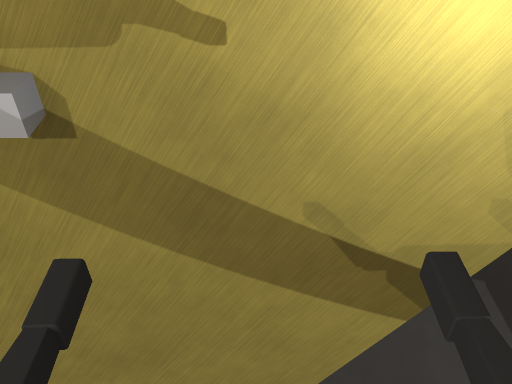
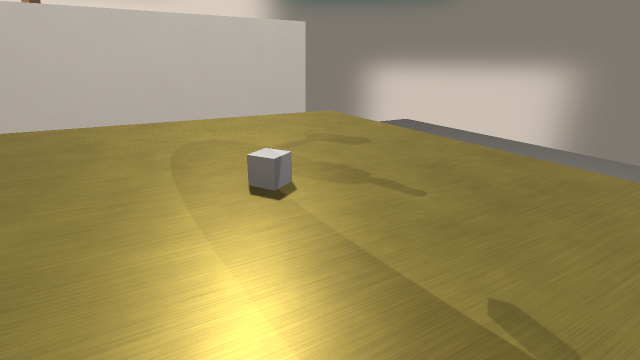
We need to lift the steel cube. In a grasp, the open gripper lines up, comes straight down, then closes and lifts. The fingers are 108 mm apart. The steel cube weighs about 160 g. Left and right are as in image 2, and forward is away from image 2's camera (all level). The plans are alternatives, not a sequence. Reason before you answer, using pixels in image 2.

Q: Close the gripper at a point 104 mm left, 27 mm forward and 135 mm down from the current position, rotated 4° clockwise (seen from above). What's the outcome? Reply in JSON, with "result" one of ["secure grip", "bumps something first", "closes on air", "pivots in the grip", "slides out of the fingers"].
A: Open fingertips: (245, 172) and (359, 196)
Their height above the table: 10 mm
Way in: clear.
The fingers overlap it by 17 mm from their tips.
They meet a corner or a slope.
That's too steep for friction to hold.
Answer: {"result": "slides out of the fingers"}

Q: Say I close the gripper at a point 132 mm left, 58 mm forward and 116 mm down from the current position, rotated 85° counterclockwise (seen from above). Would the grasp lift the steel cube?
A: Open fingertips: (219, 164) and (301, 138)
Their height above the table: 30 mm
Way in: clear.
Between the pads: nothing. They close 3 mm short of it.
Answer: No

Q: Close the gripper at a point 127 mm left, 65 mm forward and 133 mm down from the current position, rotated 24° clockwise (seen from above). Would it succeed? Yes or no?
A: Open fingertips: (244, 154) and (312, 182)
Their height above the table: 13 mm
Way in: clear.
The fingers overlap it by 15 mm from their tips.
Width at the pads: 30 mm
Once gripped, the pads press on it about 10° from head-on.
Weight: about 160 g
Center of mass: (270, 168), 8 mm horizontally from the middle of where it's gripped
The pads can hold that.
Answer: Yes

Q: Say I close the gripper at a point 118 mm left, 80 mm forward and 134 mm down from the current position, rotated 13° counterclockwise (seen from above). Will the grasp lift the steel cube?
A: Open fingertips: (232, 159) and (343, 167)
Their height above the table: 11 mm
Way in: clear.
Between the pads: nothing. They close 6 mm to the side of it.
Answer: No

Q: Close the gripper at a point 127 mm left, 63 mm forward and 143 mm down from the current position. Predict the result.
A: Open fingertips: (226, 169) and (329, 187)
Their height above the table: 3 mm
Way in: clear.
The fingers overlap it by 25 mm from their tips.
Width at the pads: 26 mm
Once gripped, the pads press on it head-on.
Weight: about 160 g
Center of mass: (270, 168), 8 mm horizontally from the middle of where it's gripped
The pads can hold that.
Answer: It's held firmly, and lifts cleanly.
